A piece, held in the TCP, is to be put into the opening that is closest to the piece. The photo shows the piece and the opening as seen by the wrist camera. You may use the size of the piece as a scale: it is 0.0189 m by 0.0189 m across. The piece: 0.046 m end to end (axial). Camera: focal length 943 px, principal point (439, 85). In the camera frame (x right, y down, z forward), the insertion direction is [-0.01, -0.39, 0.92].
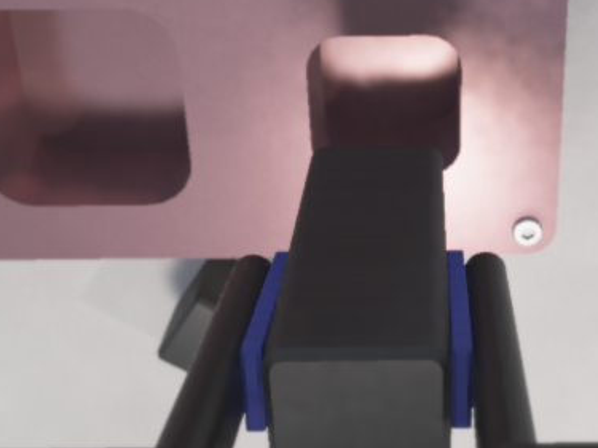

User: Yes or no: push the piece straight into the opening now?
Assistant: Yes. It's lined up and straight, so slide it straight in.
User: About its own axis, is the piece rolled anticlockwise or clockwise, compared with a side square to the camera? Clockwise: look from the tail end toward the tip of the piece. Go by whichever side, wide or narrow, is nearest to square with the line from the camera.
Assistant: Anticlockwise
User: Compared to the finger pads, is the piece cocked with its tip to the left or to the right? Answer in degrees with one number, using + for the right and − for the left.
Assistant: 0
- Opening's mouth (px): (385, 108)
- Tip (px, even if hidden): (378, 201)
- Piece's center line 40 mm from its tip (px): (362, 388)
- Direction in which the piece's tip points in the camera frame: [-0.02, -0.39, 0.92]
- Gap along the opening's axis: 29.1 mm
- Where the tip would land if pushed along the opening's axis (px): (386, 117)
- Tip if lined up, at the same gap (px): (377, 190)
